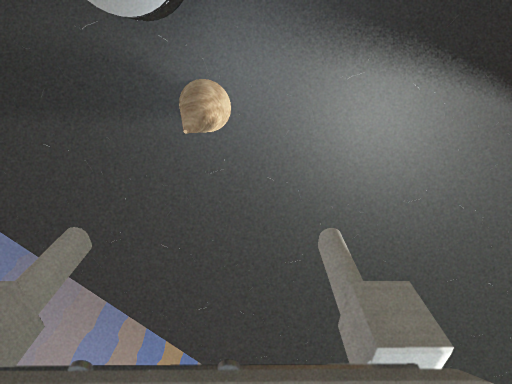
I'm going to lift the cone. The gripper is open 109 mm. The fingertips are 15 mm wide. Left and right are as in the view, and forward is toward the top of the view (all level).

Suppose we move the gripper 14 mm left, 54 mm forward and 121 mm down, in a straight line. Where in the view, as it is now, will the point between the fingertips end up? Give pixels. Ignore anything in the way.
(205, 86)

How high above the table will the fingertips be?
35 mm

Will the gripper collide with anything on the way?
No.

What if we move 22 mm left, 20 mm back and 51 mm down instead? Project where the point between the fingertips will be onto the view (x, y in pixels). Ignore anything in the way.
(187, 214)

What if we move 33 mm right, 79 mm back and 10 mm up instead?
(269, 351)

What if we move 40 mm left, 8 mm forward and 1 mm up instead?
(116, 227)

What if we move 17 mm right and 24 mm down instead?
(242, 210)

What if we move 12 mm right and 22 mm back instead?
(233, 270)

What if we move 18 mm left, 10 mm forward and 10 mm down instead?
(170, 209)
